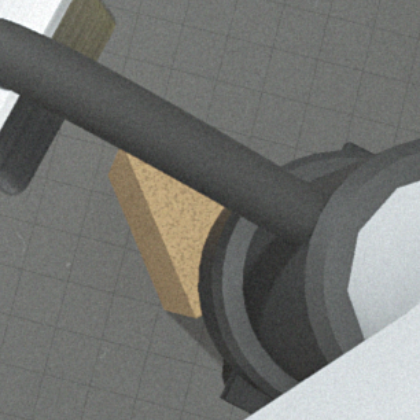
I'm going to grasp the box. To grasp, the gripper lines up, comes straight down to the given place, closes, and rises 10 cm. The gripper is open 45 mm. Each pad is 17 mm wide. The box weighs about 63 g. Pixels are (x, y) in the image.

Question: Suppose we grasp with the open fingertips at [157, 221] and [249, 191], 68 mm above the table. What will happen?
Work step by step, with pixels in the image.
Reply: Way in: a finger hits the box at [171, 237].
Answer: A finger hits the box on the way in.
